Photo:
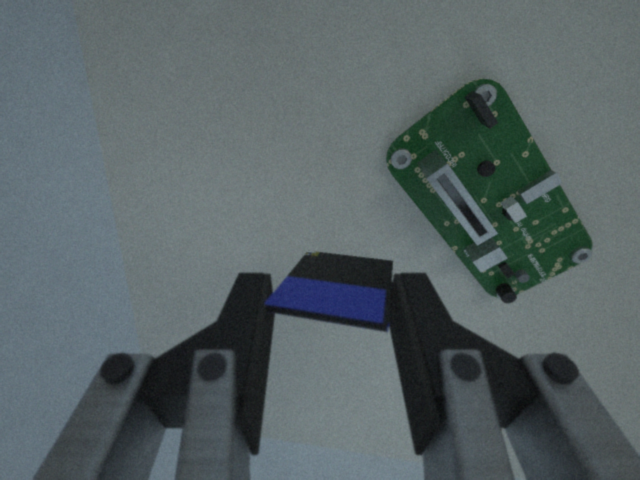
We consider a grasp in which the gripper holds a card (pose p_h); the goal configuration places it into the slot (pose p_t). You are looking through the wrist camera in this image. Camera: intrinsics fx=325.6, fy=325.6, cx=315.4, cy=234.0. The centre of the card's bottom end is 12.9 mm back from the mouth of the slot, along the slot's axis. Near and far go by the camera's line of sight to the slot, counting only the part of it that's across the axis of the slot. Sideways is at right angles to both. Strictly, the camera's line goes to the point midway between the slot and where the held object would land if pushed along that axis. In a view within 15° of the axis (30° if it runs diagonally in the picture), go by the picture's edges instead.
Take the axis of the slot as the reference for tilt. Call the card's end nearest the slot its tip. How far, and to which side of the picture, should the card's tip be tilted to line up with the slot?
4° to the left

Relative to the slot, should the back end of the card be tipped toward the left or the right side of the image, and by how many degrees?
Toward the right side, 4 degrees

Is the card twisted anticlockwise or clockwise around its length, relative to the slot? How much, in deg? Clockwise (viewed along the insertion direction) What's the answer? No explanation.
48° anticlockwise

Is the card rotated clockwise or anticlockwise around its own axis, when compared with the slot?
anticlockwise

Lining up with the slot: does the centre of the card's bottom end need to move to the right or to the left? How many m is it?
0.034 m right

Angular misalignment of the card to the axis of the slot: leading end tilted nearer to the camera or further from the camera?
further
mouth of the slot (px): [463, 207]
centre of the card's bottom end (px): [349, 258]
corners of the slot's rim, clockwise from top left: [436, 179], [444, 173], [488, 232], [480, 237]
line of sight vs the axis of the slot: 32°
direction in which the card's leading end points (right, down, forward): [0.24, -0.28, 0.93]
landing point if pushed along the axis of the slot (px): [348, 235]
